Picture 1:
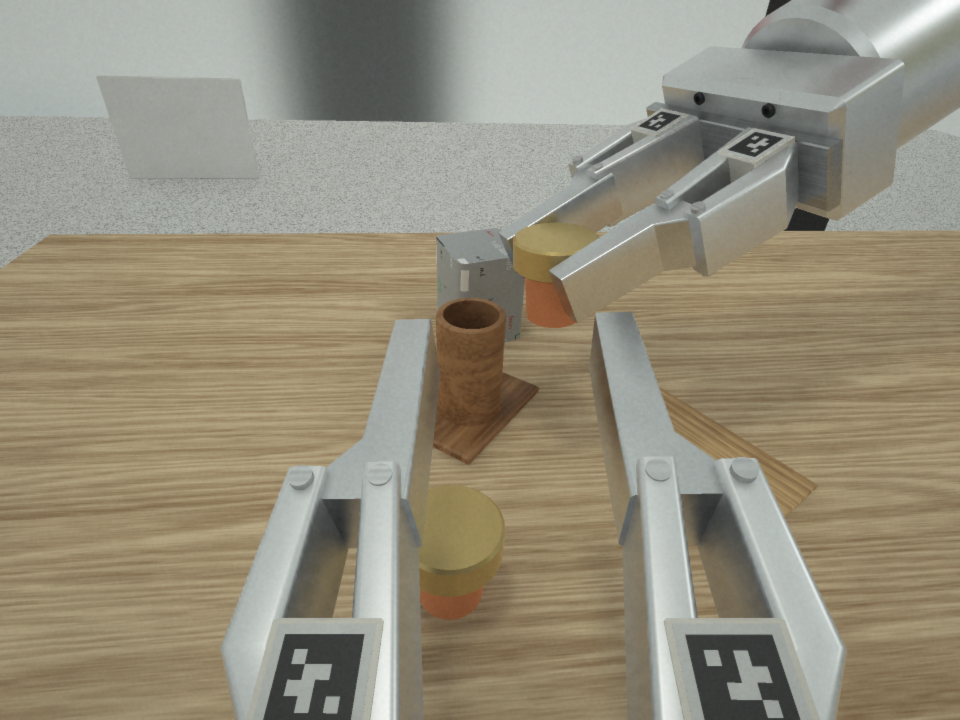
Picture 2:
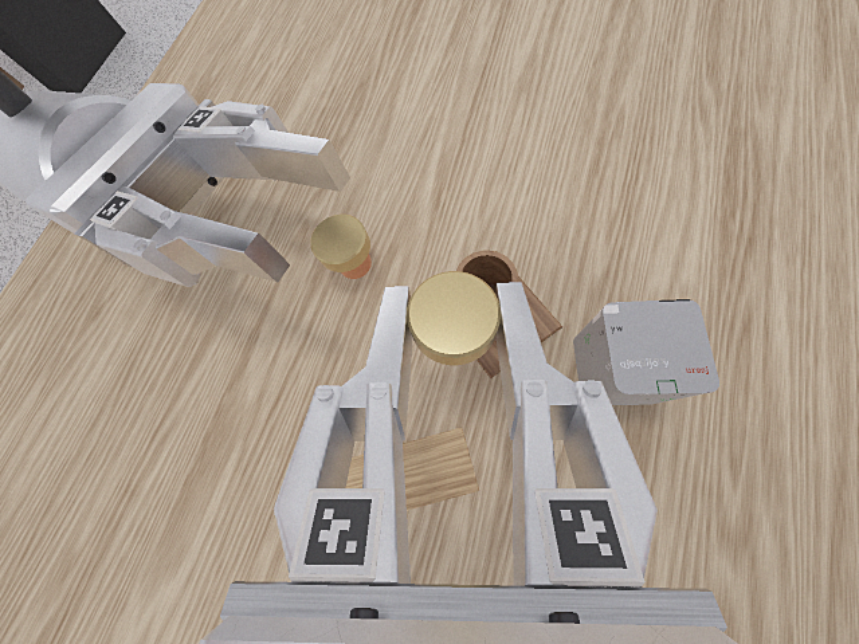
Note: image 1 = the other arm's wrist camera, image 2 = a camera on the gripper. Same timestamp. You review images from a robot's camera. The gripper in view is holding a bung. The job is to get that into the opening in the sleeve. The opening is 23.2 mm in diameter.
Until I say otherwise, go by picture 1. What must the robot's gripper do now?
Tilt the bung's rear end 4° right, pivoting on its leading end. Move the bung 33 mm left. Then slide it straight in.
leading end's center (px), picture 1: (552, 315)
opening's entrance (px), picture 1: (471, 314)
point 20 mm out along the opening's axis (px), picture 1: (472, 269)
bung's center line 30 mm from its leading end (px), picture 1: (556, 243)
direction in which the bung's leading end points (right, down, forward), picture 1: [0.03, 0.84, 0.55]
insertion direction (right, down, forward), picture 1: [-0.03, 0.82, 0.57]
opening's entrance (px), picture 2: (486, 278)
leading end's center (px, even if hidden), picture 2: (453, 340)
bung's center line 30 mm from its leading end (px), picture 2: (453, 314)
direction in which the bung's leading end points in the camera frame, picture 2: [0.07, 0.37, 0.93]
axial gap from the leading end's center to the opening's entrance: 2 mm
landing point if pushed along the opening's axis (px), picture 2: (454, 341)
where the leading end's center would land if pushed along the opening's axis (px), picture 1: (552, 319)
